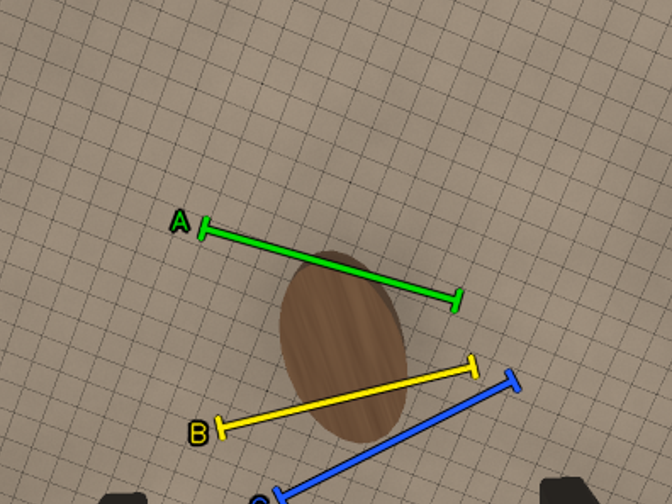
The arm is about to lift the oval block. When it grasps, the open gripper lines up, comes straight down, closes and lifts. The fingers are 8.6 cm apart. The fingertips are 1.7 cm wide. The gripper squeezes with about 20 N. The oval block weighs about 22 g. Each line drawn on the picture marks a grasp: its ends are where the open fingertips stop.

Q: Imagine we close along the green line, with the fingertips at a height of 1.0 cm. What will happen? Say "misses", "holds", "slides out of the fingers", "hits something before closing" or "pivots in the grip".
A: slides out of the fingers
